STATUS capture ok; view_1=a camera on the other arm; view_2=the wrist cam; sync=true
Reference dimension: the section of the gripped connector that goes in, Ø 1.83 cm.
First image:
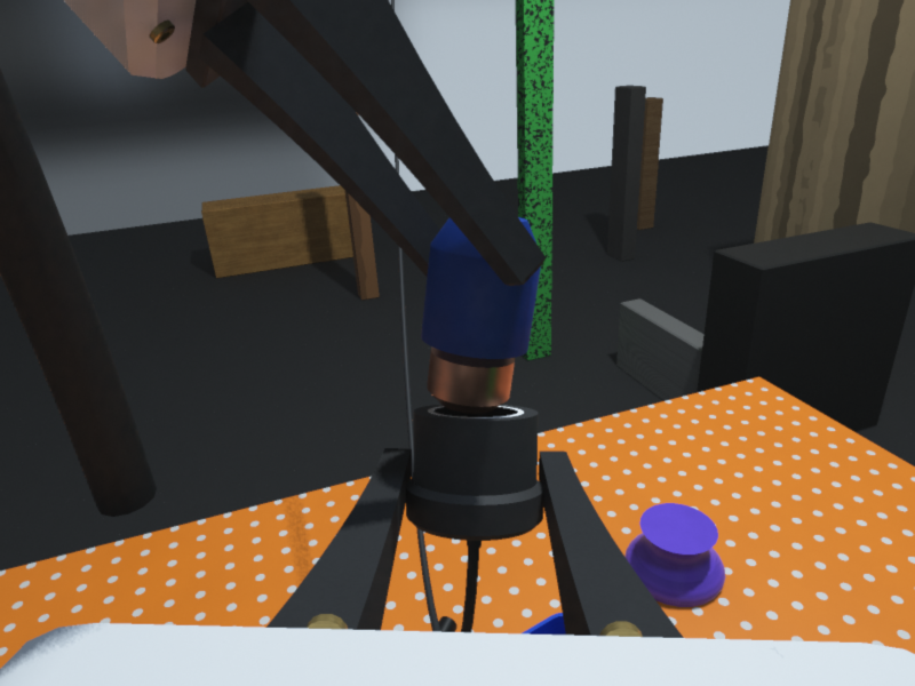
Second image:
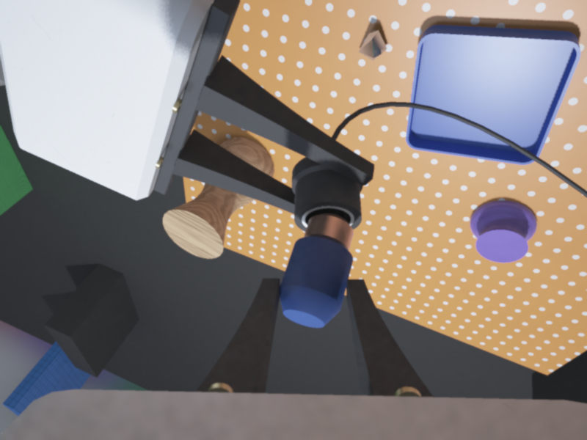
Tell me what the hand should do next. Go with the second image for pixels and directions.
Swing the gripped connector's rear end 16 deg to the right, pivoting on its tip. Shift the gripped connector 2 mm to the left and 1 mm further from the camera. Then push it straight in.
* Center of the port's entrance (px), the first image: [475, 411]
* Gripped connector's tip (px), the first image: [466, 402]
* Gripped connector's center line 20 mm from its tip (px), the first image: [478, 314]
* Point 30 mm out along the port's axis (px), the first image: [477, 274]
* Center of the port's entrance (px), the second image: [327, 220]
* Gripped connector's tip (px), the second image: [332, 222]
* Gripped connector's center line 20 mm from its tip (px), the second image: [319, 266]
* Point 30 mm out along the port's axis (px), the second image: [329, 291]
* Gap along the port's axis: 2 mm
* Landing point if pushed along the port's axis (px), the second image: [332, 218]
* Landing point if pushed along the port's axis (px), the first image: [466, 410]
